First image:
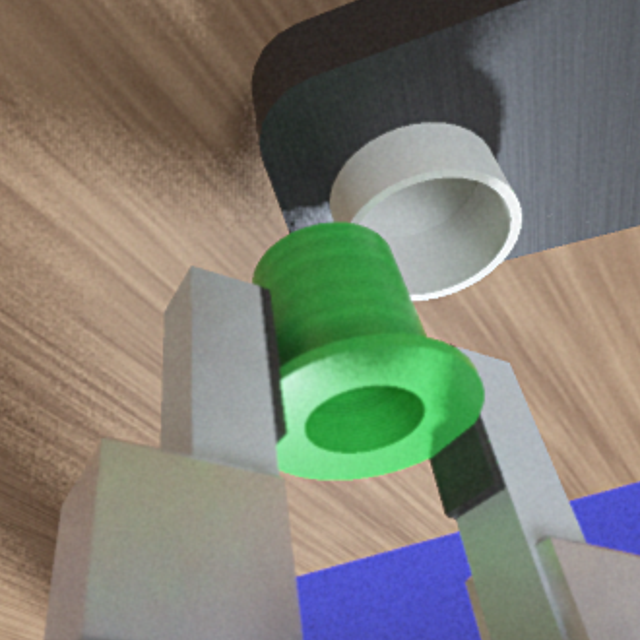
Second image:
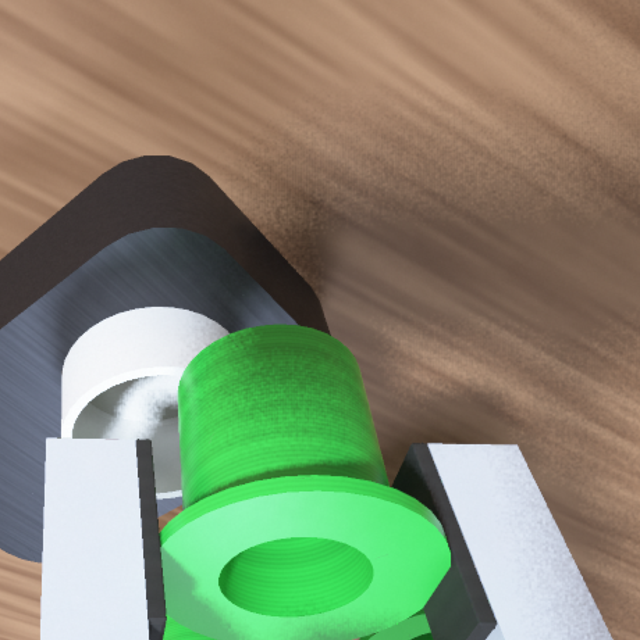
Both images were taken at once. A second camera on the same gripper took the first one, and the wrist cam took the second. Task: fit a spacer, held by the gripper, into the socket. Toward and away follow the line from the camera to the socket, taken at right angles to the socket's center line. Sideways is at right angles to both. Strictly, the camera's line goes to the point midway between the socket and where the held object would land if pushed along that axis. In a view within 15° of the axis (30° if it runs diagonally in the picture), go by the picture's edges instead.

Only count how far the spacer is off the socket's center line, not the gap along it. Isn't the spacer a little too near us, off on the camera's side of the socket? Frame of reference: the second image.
Yes

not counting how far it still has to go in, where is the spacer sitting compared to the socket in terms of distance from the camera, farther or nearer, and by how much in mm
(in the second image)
nearer, 9 mm

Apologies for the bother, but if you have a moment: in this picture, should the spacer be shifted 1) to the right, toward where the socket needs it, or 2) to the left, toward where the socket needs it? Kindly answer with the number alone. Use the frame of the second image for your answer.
2

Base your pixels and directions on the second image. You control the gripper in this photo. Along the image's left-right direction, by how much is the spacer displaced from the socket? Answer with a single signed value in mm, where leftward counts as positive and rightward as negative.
-16 mm

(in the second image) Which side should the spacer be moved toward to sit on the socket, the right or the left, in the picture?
left

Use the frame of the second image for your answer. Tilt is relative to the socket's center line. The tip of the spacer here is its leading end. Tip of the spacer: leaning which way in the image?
Right
